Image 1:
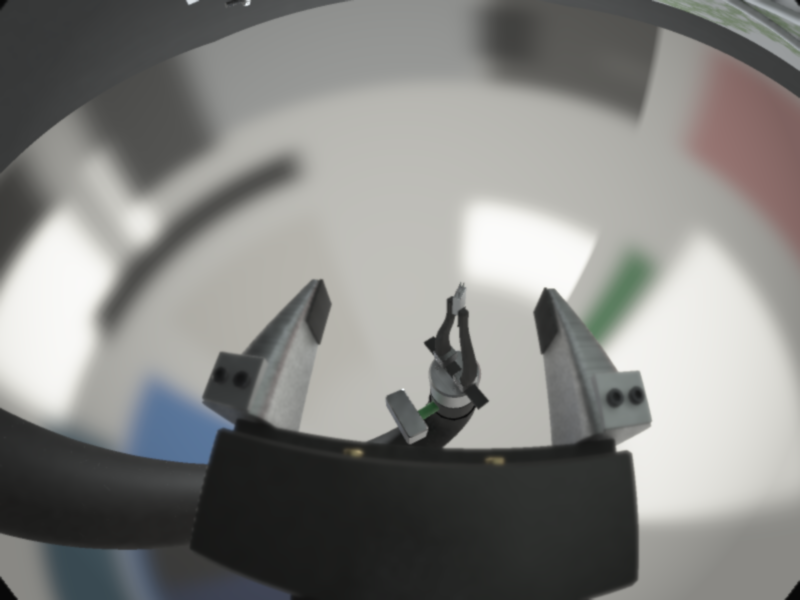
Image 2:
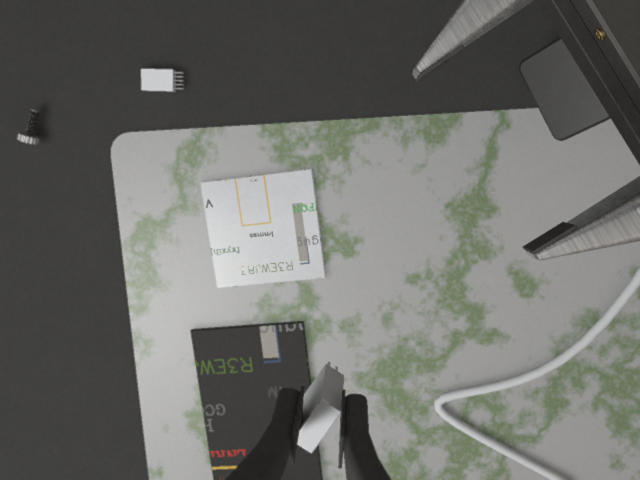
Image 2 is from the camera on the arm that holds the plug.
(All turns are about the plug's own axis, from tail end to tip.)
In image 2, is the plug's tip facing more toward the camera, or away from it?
away
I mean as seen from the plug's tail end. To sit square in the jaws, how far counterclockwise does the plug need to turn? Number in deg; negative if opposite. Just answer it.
+29.6
